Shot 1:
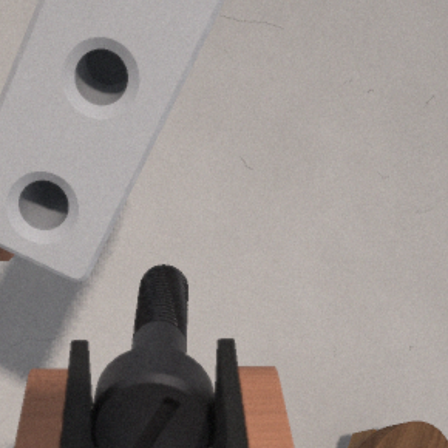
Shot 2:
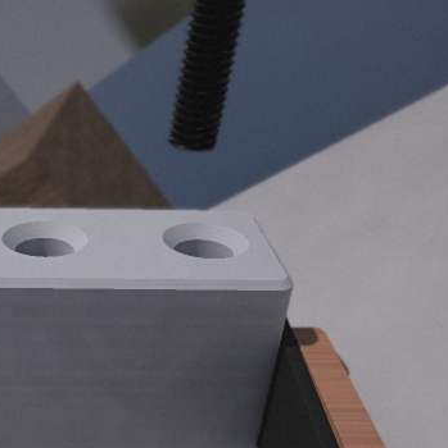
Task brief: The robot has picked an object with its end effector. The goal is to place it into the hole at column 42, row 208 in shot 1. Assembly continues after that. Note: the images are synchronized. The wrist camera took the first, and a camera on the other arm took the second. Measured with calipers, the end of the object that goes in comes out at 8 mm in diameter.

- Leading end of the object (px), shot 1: (164, 286)
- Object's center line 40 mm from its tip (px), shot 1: (153, 412)
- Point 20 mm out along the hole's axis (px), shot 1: (26, 244)
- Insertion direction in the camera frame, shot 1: [0.01, -0.46, 0.89]
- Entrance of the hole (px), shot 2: (205, 240)
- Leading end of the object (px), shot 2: (191, 144)
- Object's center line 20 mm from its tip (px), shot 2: (218, 5)
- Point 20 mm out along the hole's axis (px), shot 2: (227, 89)
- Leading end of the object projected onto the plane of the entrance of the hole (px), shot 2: (186, 182)
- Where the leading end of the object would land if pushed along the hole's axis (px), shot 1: (163, 274)

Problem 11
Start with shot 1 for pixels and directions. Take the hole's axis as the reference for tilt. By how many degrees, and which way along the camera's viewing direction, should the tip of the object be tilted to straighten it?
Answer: 3.8° away from the camera

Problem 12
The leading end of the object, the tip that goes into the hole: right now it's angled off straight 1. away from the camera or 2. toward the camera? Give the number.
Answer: 2

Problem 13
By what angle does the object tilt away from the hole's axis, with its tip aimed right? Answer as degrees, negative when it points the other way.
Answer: 1.2

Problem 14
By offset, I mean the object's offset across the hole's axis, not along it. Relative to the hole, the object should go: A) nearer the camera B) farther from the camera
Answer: A

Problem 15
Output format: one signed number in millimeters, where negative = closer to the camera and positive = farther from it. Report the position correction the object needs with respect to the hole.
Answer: -7

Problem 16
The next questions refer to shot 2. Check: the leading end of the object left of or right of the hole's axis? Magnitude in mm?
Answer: Left, 4 mm

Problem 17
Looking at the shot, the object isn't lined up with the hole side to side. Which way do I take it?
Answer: Right

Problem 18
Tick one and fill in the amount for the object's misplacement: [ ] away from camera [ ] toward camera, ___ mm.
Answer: Away from camera, 22 mm
